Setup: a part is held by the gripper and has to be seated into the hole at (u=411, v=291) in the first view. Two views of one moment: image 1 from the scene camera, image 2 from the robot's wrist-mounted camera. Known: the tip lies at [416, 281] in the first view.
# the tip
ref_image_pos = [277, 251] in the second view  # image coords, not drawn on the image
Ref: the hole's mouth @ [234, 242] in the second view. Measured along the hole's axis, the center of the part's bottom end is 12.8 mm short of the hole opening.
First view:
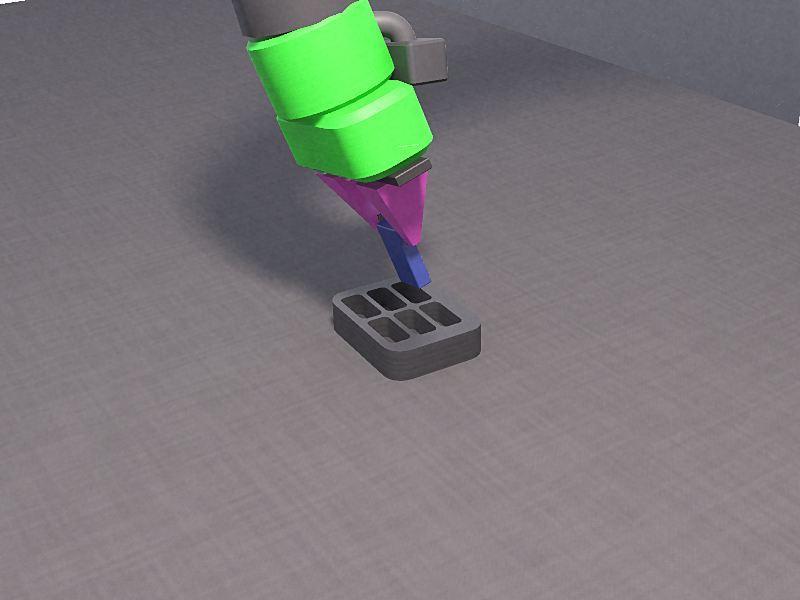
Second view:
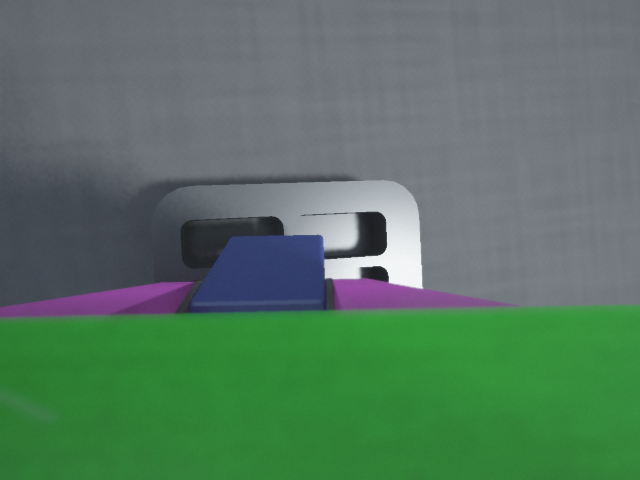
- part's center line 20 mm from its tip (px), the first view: [403, 253]
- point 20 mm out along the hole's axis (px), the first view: [410, 262]
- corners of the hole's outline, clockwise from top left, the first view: [388, 285], [408, 279], [433, 298], [413, 304]
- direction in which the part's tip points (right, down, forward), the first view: [0.37, 0.84, 0.39]
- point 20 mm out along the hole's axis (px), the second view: [235, 244]
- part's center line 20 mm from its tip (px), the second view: [269, 280]
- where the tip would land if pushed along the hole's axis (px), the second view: [272, 249]
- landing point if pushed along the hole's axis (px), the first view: [416, 300]
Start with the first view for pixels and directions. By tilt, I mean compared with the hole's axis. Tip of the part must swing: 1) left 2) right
1
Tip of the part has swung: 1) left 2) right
2
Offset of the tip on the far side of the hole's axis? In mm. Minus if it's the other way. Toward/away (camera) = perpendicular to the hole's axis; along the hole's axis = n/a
-11.2
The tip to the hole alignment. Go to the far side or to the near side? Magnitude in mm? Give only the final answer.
11.2 mm to the far side
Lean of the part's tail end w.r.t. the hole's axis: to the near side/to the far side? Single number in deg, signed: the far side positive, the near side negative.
3
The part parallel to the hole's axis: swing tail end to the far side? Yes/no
no
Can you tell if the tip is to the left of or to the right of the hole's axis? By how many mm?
3.1 mm right
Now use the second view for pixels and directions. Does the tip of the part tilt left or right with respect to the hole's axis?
right
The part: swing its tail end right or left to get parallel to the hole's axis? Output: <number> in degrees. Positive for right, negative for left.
12
